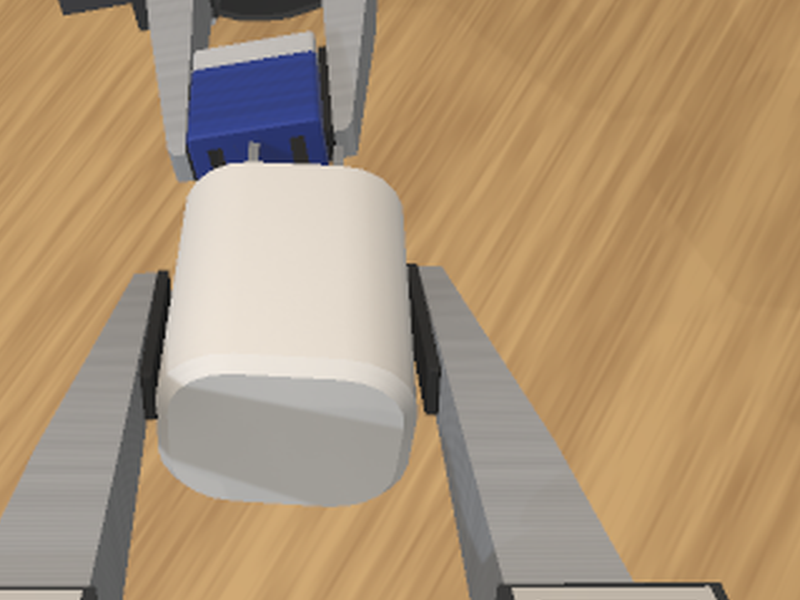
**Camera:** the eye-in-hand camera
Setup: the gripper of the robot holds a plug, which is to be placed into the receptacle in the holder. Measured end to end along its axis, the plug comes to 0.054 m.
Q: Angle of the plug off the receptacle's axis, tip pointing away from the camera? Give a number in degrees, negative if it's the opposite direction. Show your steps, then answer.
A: Tip at (295, 159)
50 mm back along its center line: (284, 415)
If it were straight, that would be at (304, 421)
The difference has a component of 6.5 px nearer to the camera
At about 5.12 px/mm, that's 6.5 / 5.12 = 1.3 mm
Its back end leans asin(1.3 / 50) = 1° that way, so its tip points further from the camera
Answer: 1
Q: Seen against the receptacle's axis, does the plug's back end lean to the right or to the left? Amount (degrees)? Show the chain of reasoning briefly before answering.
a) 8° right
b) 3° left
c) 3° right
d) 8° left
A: Tip at (295, 159)
50 mm back along its center line: (284, 415)
If it were straight, that would be at (304, 421)
The difference has a component of 20.4 px to the left
At about 8.39 px/mm, that's 20.4 / 8.39 = 2.4 mm
Its back end leans asin(2.4 / 50) = 3° that way, so its tip points to the right
Answer: b
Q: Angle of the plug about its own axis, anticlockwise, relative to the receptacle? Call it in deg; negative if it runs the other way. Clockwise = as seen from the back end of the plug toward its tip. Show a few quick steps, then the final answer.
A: Across its tip, its midline runs from (249, 157) to (342, 161)
Matched to the receptacle, that would run from (250, 165) to (341, 153)
So it's rolled about 12° clockwise
Answer: -12
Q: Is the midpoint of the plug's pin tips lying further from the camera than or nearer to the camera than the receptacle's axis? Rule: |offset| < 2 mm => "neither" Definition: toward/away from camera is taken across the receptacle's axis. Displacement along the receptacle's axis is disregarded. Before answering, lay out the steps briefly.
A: Tip at (295, 159), receptacle at (259, 161)
Gap along the axis ≈ 0.5 mm
Pushed straight in, it lands at (295, 157)
Its miss has a component of 3.0 px nearer to the camera
Scale that way ≈ 5.12 px/mm
Offset = 3.0 / 5.12 = 0.6 mm
Answer: neither
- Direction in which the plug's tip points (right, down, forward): [0.08, -0.70, 0.71]
